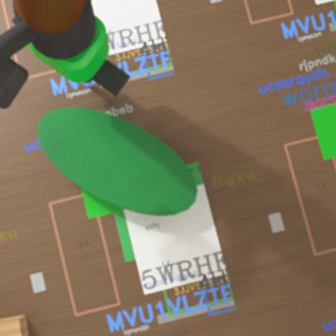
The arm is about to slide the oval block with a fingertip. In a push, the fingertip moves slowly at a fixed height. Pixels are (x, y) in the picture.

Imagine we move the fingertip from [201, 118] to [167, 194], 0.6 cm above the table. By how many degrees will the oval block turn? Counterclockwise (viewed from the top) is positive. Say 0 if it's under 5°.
-22

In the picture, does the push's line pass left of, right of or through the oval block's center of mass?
Right of it

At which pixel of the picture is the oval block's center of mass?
[117, 162]

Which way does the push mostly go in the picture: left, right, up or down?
down
